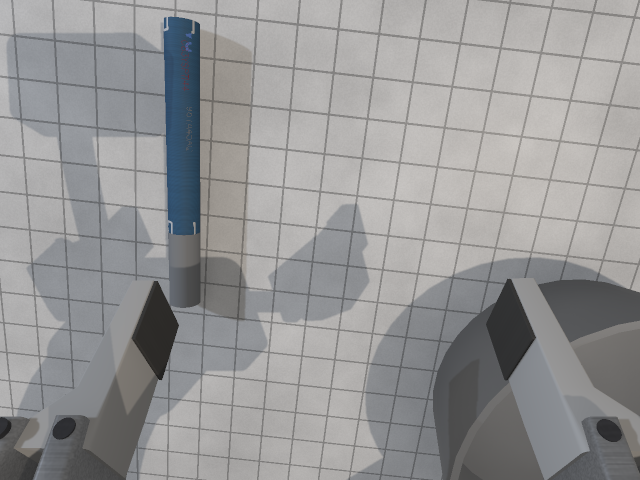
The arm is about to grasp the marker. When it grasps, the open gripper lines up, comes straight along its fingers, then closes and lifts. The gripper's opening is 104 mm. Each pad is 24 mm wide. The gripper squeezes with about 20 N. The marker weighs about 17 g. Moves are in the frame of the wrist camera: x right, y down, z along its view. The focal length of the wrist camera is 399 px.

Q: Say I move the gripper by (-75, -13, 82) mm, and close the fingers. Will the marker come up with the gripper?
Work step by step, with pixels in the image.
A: Open fingertips: (85, 255) and (281, 253)
Their height above the table: 12 mm
Way in: clear.
The fingers overlap it by 11 mm from their tips.
Width at the pads: 16 mm
Once gripped, the pads press on it about 5° from head-on.
Weight: about 17 g
Center of mass: (183, 174)
The pads can hold that.
Answer: Yes.

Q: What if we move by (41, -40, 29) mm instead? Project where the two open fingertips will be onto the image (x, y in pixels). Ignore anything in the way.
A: (299, 191) and (566, 188)
